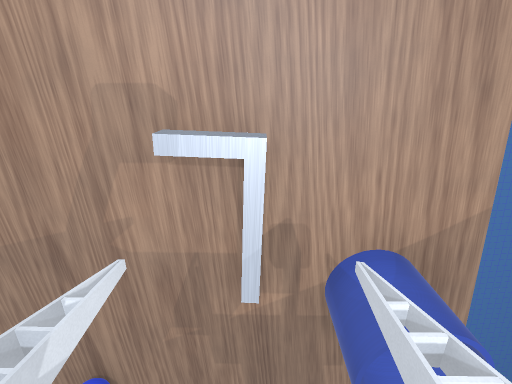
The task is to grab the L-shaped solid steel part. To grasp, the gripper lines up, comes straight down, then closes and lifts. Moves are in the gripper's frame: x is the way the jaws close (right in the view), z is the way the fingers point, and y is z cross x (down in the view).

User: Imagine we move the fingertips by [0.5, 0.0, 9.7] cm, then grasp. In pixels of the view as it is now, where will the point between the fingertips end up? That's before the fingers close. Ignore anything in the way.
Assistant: [255, 192]

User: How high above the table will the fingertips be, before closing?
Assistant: 0.7 cm

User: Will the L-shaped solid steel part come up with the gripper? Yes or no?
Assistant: Yes

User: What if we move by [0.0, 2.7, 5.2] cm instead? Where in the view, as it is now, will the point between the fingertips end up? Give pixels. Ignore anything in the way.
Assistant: [246, 253]

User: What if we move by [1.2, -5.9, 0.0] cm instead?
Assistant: [266, 140]

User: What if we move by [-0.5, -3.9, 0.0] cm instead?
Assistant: [226, 187]

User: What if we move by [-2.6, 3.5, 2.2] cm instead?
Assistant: [200, 292]
